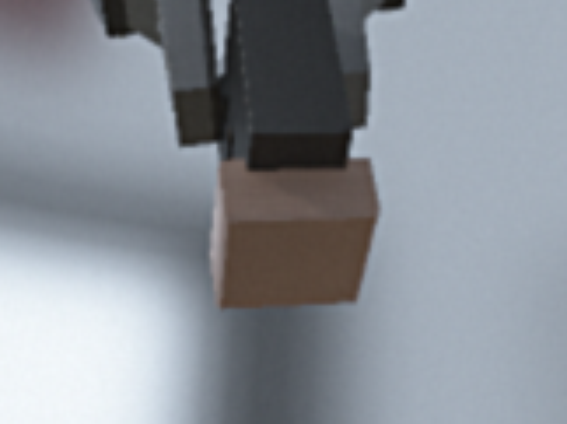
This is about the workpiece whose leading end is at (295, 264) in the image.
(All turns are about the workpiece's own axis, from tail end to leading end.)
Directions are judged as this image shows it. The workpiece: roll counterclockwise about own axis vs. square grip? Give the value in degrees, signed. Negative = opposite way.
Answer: -7
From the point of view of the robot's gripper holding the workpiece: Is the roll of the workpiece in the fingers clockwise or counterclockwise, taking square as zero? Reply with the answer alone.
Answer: Counterclockwise
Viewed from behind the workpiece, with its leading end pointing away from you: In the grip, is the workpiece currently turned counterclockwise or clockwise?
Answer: Counterclockwise
